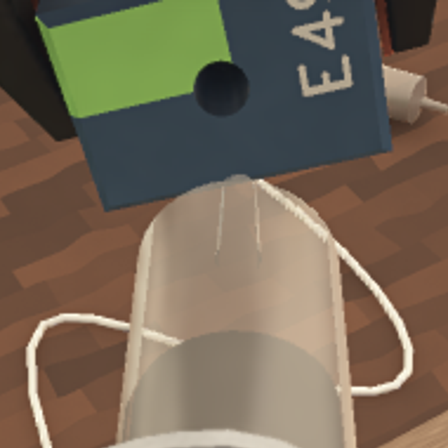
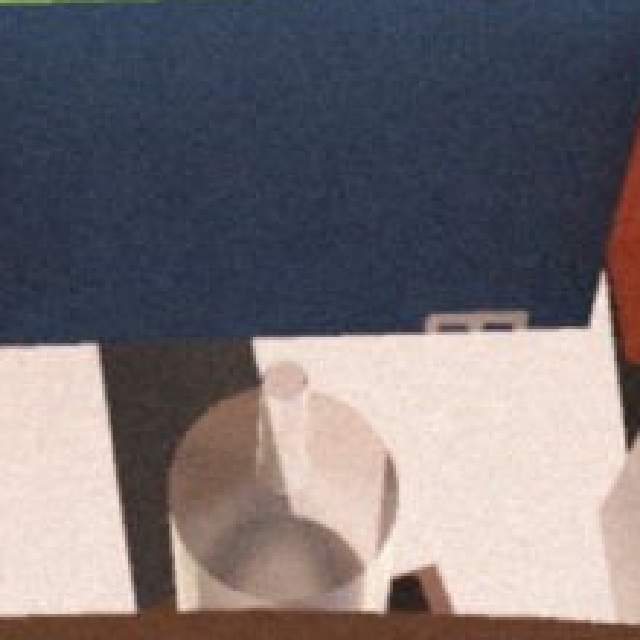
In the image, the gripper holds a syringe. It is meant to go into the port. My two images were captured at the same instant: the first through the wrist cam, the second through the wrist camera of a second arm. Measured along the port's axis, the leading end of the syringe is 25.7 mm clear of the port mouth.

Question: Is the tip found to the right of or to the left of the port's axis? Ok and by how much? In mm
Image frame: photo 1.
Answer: 3 mm right

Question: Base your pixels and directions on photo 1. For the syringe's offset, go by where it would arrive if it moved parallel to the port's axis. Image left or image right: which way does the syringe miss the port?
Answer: Image right
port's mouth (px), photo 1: (221, 89)
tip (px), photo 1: (239, 190)
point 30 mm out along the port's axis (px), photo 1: (217, 208)
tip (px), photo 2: (285, 380)
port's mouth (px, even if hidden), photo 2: (255, 191)
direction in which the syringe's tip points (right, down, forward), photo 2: [-0.01, -0.77, -0.64]
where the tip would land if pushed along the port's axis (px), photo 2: (287, 182)
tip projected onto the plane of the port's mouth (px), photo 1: (240, 90)
